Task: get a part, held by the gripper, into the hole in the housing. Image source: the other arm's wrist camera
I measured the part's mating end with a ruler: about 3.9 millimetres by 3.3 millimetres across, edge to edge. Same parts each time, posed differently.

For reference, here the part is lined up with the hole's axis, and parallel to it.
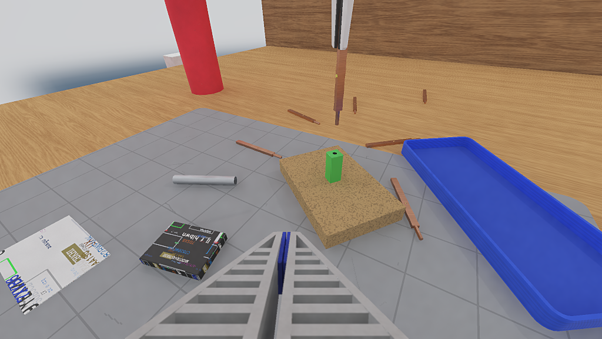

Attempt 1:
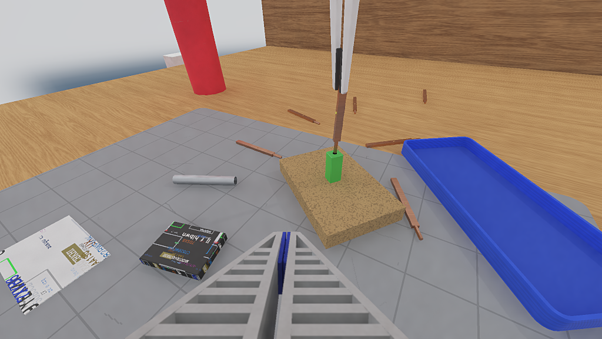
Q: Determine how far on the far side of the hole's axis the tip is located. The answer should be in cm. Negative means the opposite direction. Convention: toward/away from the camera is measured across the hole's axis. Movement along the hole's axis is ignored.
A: 0.12
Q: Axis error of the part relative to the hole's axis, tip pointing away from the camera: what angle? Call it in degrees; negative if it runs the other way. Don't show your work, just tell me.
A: 3.3
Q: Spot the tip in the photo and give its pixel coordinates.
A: [335, 152]
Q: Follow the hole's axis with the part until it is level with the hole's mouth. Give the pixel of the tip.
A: [335, 152]

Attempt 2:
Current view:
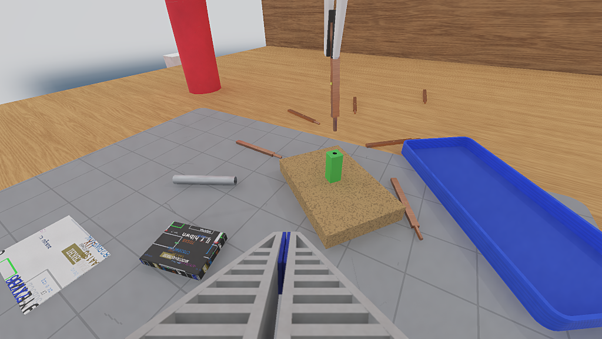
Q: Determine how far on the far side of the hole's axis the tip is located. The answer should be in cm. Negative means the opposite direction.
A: 0.12
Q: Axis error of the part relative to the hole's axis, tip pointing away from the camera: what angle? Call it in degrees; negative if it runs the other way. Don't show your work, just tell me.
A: -5.0
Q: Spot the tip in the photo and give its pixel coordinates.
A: [335, 130]
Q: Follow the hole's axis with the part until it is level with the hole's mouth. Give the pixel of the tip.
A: [333, 152]

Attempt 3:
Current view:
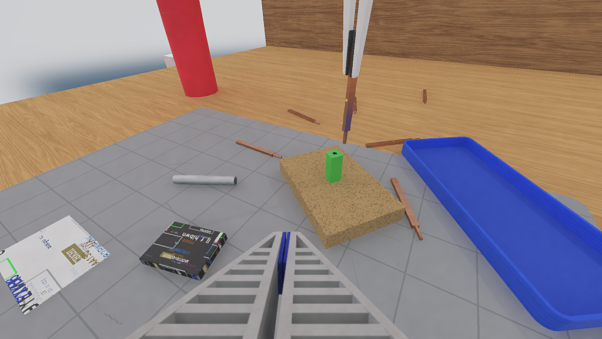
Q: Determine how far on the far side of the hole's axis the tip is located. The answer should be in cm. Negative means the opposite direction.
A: 0.15
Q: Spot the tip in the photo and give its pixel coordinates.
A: [344, 143]
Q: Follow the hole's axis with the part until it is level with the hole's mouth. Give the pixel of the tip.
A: [343, 153]

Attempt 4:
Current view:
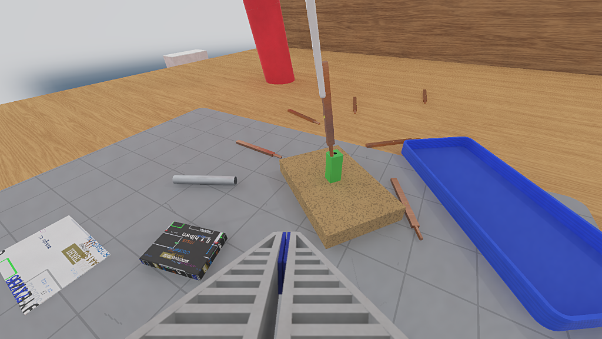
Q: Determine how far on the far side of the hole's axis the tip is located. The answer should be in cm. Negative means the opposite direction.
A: -0.78
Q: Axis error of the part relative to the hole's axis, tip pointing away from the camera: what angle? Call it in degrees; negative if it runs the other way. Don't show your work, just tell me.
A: 4.9
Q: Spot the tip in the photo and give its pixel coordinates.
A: [331, 155]
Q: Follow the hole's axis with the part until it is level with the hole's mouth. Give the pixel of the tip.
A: [331, 157]

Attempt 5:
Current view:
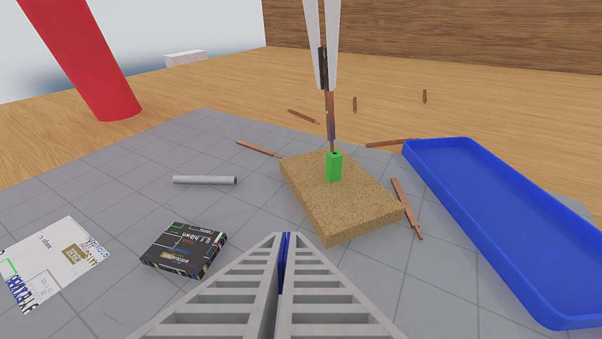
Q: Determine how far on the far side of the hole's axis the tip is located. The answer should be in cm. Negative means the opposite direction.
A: -0.15
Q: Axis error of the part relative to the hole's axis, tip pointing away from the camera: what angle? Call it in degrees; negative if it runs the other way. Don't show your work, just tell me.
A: 2.3
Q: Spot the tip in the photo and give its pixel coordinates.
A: [332, 151]
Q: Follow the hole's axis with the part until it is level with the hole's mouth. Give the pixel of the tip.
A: [331, 154]

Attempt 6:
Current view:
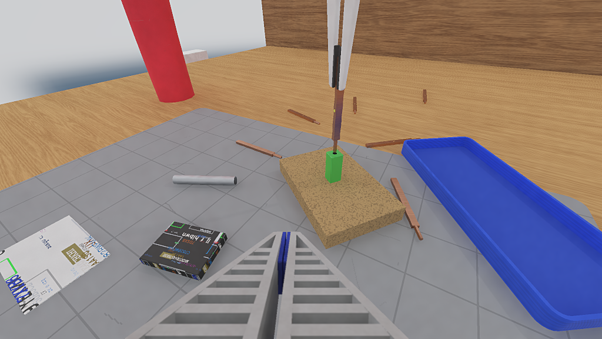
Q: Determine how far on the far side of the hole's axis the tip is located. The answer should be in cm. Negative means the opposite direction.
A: 0.01
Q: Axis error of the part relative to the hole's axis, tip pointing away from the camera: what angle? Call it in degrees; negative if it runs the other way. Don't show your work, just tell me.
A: -0.2
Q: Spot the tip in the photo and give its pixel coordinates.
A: [334, 151]
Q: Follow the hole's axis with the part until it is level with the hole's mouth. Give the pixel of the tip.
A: [334, 153]
